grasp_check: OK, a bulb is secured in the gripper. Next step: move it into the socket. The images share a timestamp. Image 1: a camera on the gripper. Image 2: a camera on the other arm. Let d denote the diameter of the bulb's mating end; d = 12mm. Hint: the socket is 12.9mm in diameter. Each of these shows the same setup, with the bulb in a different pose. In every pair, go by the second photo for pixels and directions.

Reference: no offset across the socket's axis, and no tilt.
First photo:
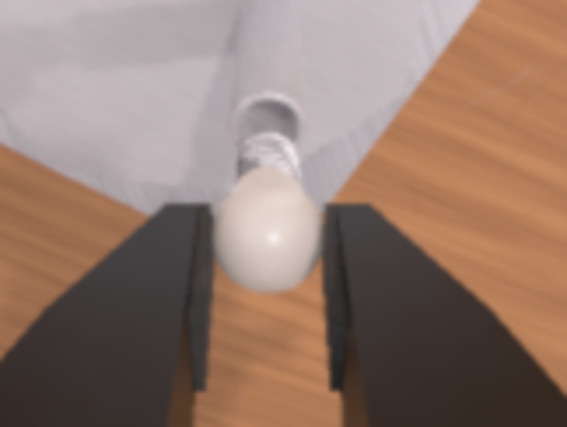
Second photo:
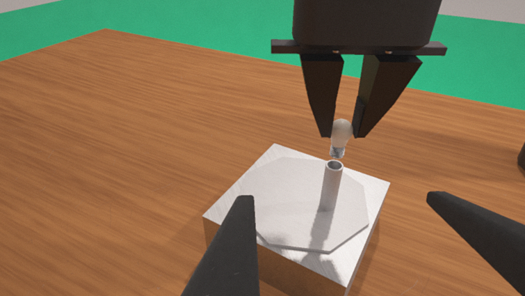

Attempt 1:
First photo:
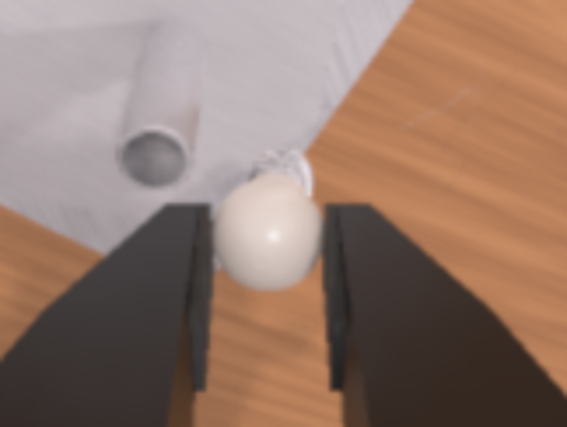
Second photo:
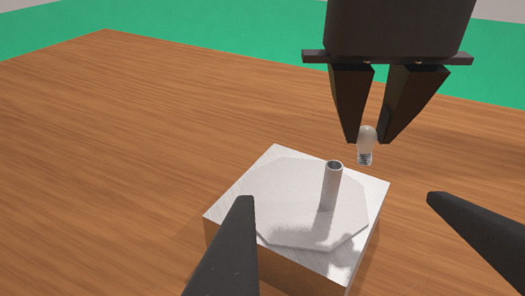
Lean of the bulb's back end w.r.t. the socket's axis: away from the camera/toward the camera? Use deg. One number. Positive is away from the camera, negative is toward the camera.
7
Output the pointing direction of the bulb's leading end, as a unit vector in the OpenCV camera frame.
[0.11, 0.89, 0.44]

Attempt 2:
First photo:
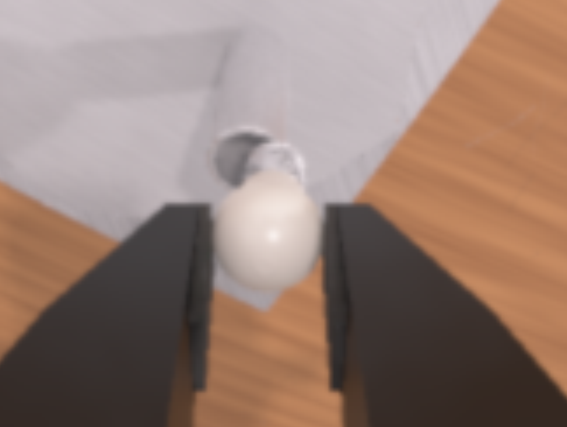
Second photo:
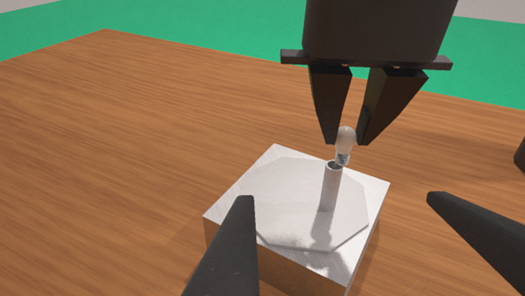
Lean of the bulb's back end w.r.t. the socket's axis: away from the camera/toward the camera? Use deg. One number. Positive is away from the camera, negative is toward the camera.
3
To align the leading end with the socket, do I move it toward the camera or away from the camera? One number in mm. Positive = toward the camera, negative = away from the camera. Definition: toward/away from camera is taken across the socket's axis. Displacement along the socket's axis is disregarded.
2.2
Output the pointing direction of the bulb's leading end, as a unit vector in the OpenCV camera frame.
[0.03, 0.84, 0.54]
